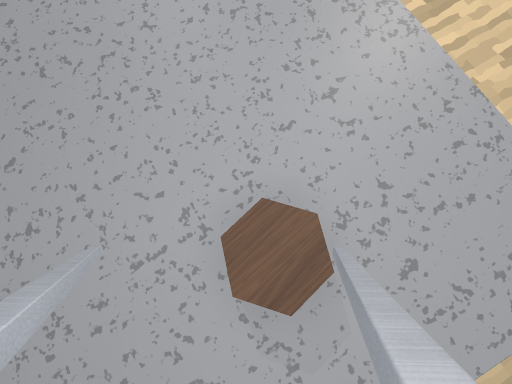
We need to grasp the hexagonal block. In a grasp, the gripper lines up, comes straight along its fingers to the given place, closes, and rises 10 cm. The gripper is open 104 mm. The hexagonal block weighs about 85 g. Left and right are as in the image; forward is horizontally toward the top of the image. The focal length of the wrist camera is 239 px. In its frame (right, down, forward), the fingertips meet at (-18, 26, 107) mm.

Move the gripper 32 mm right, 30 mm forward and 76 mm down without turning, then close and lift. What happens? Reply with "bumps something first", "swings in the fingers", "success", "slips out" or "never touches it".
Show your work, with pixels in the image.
Open fingertips: (211, 206) and (344, 206)
Their height above the table: 19 mm
Way in: clear.
The fingers overlap it by 18 mm from their tips.
They meet a corner or a slope.
That's too steep for friction to hold.
Answer: slips out

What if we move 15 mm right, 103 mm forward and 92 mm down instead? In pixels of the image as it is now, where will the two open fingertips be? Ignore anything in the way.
(199, 130) and (313, 129)

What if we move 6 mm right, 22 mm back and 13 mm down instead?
(126, 294) and (340, 297)

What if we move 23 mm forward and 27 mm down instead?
(138, 207) and (317, 207)

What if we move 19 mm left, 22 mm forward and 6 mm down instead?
(79, 204) and (287, 204)
